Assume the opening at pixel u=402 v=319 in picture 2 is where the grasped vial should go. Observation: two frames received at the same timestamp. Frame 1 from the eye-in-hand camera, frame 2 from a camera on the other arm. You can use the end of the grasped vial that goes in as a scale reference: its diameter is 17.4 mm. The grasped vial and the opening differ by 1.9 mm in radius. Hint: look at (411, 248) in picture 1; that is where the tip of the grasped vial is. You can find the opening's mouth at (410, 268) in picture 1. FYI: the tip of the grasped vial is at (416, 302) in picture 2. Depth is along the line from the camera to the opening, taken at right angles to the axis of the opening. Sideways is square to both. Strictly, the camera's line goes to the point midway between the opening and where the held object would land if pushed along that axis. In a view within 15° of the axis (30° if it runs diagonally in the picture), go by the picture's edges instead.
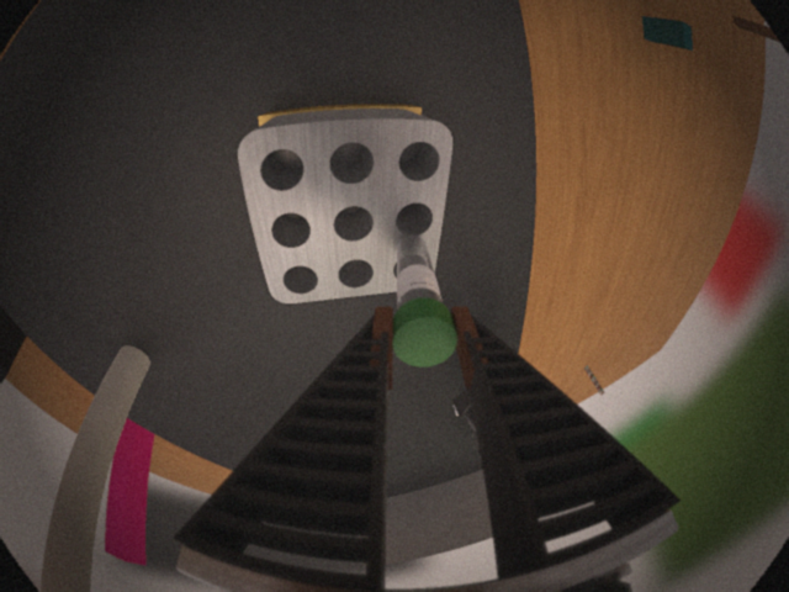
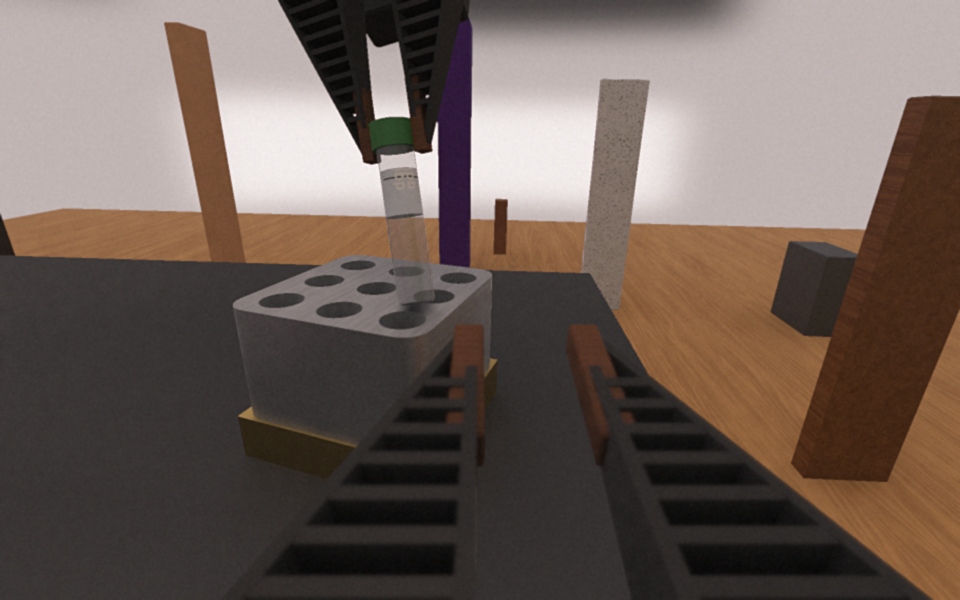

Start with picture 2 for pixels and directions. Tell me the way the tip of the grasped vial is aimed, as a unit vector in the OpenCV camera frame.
[0.12, 0.99, 0.11]
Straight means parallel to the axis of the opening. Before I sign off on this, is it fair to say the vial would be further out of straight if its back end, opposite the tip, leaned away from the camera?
Yes
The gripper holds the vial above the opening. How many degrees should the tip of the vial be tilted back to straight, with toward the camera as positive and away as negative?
-16.2°
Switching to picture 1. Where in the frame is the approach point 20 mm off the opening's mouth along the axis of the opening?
(419, 289)
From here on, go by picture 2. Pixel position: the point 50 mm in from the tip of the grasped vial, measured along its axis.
(402, 196)
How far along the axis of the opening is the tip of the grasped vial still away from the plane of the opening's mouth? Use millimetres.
2.4 mm
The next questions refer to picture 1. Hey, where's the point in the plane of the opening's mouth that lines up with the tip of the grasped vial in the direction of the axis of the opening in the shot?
(410, 246)
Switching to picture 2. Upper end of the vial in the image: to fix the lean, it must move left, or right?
right
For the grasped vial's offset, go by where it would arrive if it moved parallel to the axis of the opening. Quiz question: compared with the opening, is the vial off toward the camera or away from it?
Away from it
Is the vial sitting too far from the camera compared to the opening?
Yes
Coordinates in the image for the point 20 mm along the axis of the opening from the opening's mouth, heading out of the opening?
(400, 277)
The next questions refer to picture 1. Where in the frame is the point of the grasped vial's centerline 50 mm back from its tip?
(418, 292)
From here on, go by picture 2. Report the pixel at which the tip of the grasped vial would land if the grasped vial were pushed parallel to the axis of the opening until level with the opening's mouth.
(417, 307)
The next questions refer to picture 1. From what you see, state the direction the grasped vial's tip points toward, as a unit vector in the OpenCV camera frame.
[0.00, -0.51, 0.86]
